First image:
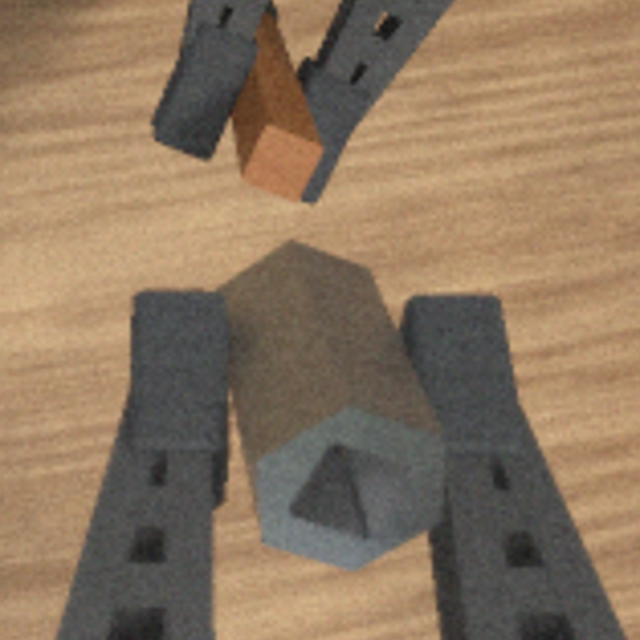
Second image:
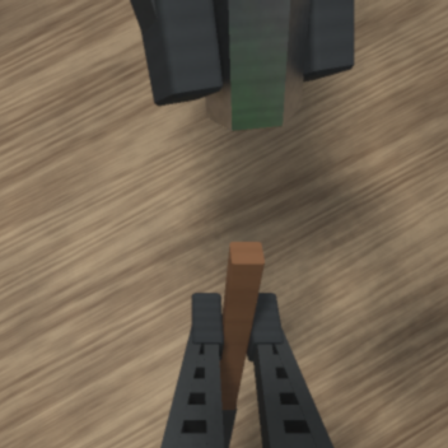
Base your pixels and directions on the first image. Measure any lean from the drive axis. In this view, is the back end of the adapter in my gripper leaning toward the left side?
No
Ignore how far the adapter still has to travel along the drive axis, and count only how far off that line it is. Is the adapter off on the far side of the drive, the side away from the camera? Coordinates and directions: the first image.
Yes
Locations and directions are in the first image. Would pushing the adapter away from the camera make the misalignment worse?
Yes
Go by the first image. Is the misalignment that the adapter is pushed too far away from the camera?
Yes
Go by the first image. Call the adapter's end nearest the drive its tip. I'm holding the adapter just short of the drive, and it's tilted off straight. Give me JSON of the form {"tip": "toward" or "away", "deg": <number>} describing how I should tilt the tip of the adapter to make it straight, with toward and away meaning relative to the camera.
{"tip": "away", "deg": 7}
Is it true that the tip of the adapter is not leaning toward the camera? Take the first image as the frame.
No
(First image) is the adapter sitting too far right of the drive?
no
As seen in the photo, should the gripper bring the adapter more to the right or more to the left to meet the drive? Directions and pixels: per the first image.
It should bring it more to the right.
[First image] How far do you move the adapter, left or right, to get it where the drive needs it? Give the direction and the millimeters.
2.1 mm right
